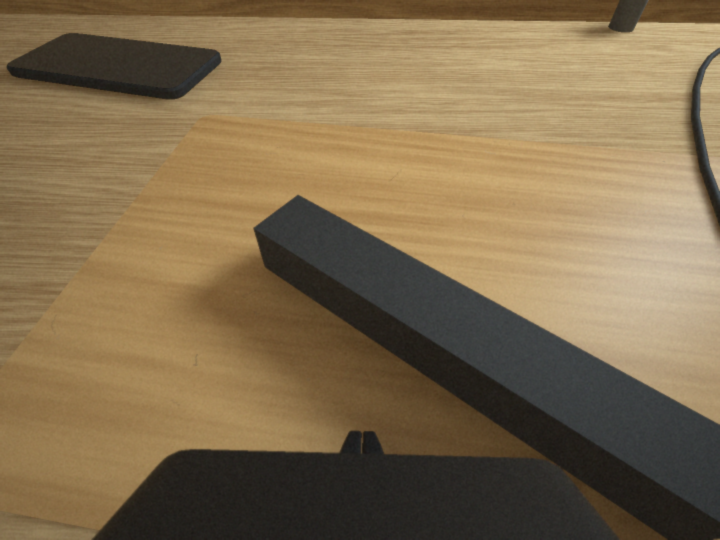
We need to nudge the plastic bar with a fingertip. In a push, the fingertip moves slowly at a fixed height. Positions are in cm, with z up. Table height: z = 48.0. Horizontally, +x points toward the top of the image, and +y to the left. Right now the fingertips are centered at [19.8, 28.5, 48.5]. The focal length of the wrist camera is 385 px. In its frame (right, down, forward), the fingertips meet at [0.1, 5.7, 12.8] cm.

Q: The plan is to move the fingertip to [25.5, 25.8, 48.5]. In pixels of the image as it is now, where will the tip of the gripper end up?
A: [424, 301]

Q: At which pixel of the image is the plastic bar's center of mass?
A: [446, 332]

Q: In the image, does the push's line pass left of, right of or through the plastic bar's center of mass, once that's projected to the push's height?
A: Left of it

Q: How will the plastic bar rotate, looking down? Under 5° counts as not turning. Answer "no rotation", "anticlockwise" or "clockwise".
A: clockwise
